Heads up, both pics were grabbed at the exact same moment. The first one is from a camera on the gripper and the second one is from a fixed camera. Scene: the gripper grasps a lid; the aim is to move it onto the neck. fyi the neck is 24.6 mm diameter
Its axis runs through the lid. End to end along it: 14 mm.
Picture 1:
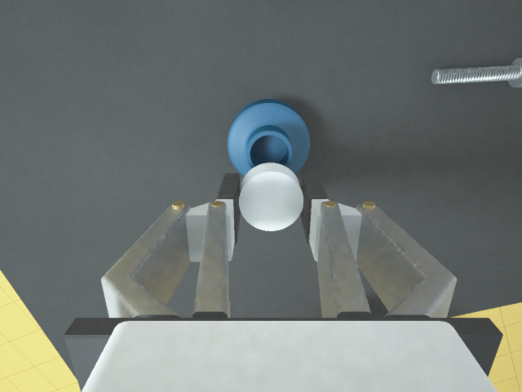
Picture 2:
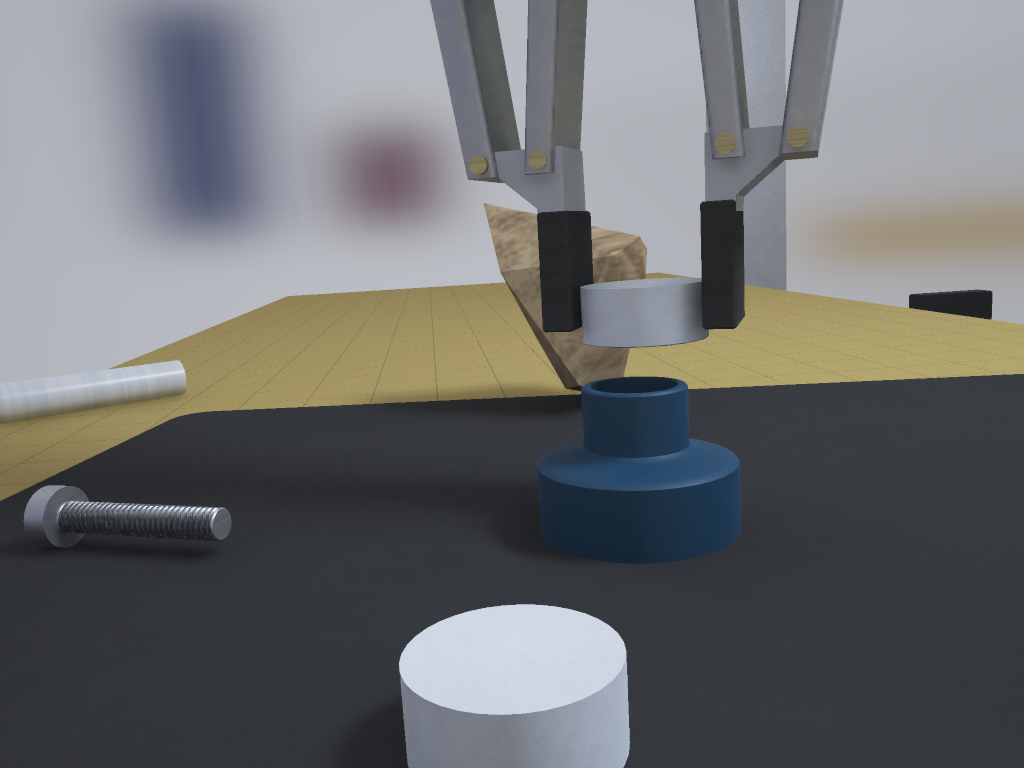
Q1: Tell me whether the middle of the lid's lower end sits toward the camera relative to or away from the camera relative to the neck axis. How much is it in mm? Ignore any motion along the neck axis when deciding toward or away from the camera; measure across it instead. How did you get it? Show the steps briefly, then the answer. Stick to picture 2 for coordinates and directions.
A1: Picture 2: leading end at (645, 338), neck at (634, 385)
Picture 1: leading end at (270, 191), neck at (269, 154)
Let g be the gap along the axis, d the offset away from picture 2's camera, and s the offset to the right in picture 2
s ≈ 3.1 mm
In picture 2 it looks 11.4 mm out along the axis: 0.98 g + 0.18 d = 11.4
In picture 1 it looks 19.0 mm out along the axis: 0.28 g + 0.95 d + 0.1 s = 19.0
Solving: g = 8.5 mm, d = 17.2 mm
Answer: 17.2 mm away
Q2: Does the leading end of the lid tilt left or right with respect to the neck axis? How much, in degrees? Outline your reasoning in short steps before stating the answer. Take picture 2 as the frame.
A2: Leading end at (645, 338)
10 mm back along its center line: (643, 298)
If it were straight, that would be at (644, 298)
The difference has a component of 0.6 px left
At about 4.1 px/mm, that's 0.6 / 4.1 = 0.1 mm
Its back end leans asin(0.1 / 10) = 1° that way, so its leading end points right
Answer: 1° right
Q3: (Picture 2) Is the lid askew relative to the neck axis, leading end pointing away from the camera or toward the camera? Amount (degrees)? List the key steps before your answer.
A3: If it were straight, the lid would be seen about 83° from end-on
It's seen about 83° from end-on
Its back end leans 83 - 83 = 0°
Answer: 0°
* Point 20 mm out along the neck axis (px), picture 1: (270, 166)
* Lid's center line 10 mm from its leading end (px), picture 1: (270, 199)
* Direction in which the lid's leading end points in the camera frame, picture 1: [-0.01, -0.39, 0.92]
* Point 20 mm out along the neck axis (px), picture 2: (631, 298)
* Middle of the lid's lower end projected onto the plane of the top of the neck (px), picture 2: (646, 372)
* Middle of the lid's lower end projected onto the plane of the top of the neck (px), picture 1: (269, 185)
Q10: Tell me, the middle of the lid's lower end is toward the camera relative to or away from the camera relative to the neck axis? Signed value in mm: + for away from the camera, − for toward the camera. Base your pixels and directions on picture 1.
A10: 17.3
